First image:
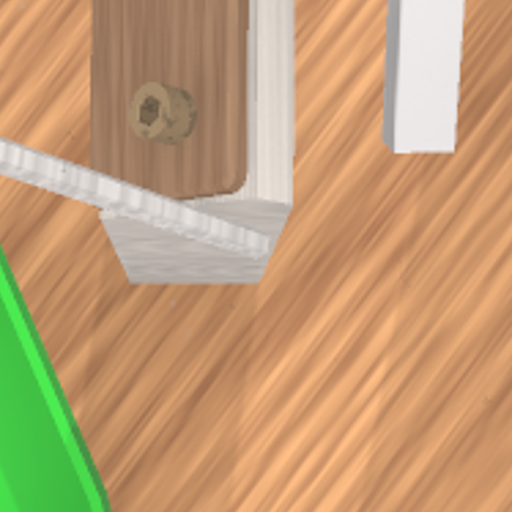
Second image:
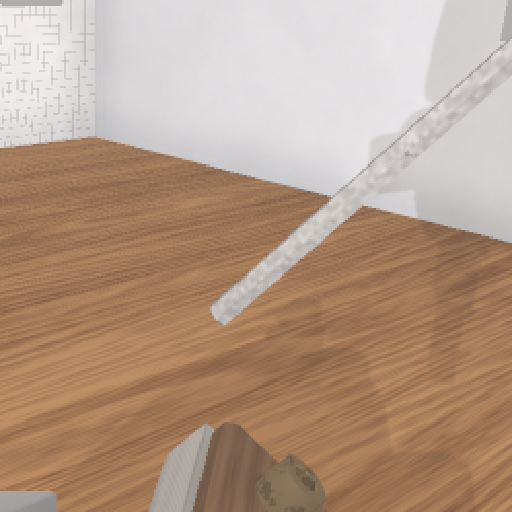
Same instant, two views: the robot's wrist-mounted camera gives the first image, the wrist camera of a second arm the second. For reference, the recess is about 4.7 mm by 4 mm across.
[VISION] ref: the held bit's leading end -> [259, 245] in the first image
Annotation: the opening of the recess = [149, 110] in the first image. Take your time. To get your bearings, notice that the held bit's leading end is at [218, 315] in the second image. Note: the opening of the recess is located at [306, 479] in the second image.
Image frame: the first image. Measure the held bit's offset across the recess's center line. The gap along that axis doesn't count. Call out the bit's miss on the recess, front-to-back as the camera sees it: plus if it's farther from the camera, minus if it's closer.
-27 mm

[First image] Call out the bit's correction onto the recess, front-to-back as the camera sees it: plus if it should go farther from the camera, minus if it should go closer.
+27 mm

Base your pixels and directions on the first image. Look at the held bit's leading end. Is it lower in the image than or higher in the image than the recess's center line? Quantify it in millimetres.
lower, 16 mm

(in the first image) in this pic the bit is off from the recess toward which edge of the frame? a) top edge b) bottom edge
b

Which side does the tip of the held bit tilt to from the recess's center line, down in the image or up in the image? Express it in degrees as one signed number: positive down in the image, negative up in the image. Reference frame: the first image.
+7
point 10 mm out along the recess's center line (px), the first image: [99, 98]
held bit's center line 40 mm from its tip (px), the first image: [44, 170]
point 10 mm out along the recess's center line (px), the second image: [359, 438]
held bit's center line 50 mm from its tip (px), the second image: [472, 90]
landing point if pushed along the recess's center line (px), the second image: [216, 316]
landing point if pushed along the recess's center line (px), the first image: [261, 245]
